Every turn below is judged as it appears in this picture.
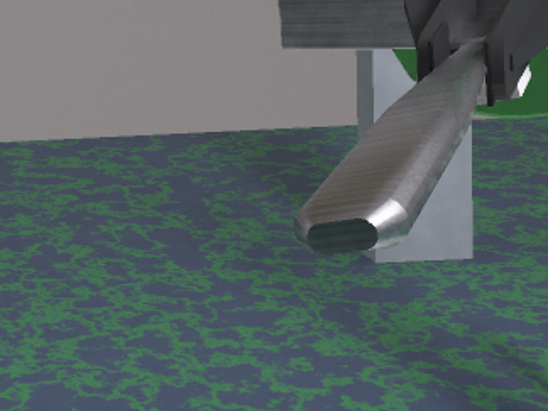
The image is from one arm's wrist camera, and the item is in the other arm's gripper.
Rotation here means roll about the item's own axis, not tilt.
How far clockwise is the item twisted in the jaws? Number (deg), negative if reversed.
-13
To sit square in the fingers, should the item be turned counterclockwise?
no
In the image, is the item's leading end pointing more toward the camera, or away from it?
toward
